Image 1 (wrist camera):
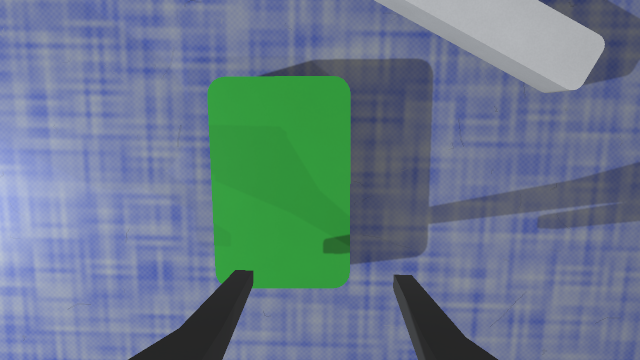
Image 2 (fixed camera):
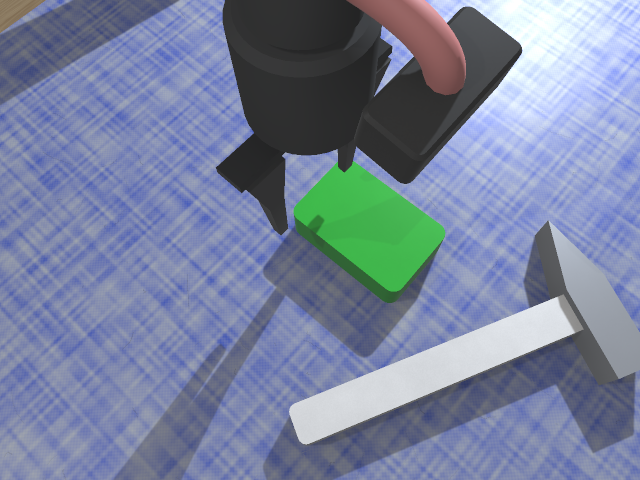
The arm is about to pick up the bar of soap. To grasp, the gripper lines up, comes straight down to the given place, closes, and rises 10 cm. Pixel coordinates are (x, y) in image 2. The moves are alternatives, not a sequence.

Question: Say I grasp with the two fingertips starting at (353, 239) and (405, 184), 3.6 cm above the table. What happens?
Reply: The fingers miss it, and close on air.

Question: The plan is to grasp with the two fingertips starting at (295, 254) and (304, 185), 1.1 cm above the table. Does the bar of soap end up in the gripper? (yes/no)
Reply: no
